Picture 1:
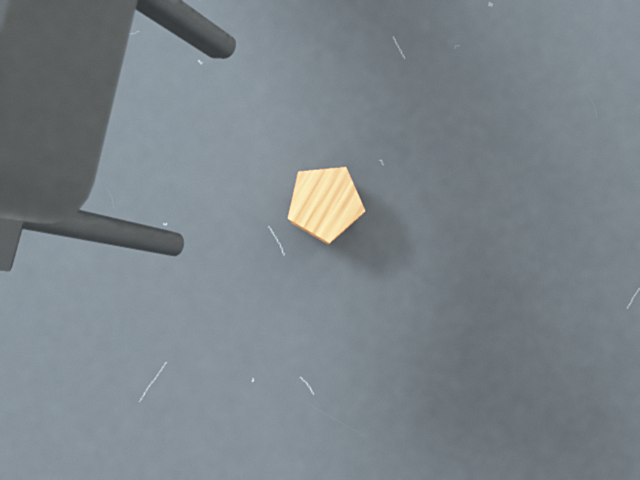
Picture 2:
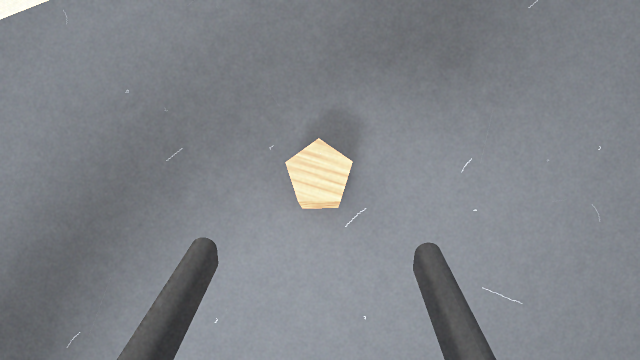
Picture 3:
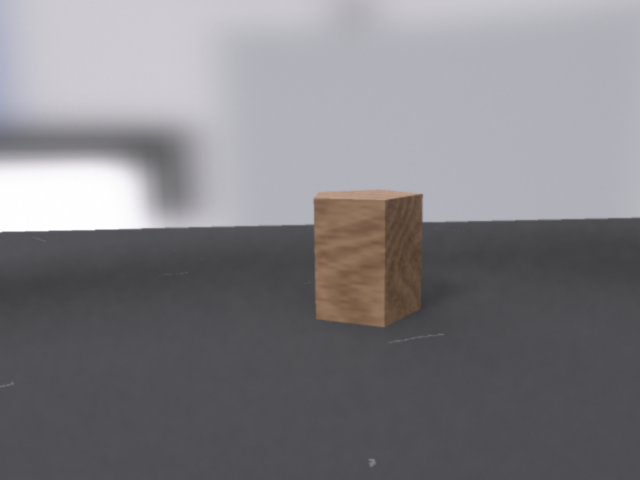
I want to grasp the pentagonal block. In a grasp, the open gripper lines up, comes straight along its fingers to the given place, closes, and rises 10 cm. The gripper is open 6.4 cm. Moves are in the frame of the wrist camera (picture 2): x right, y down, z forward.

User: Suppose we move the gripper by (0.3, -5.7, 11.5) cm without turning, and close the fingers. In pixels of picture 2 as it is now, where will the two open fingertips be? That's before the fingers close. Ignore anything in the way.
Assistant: (270, 127) and (373, 129)

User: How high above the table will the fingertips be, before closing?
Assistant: 4.5 cm

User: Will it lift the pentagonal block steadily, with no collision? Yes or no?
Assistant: No

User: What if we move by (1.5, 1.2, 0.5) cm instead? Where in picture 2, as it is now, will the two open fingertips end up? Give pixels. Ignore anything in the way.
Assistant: (266, 288) and (454, 293)

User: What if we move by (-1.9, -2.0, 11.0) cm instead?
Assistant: (234, 186) and (339, 188)

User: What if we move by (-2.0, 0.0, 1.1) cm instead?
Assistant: (171, 248) and (350, 252)
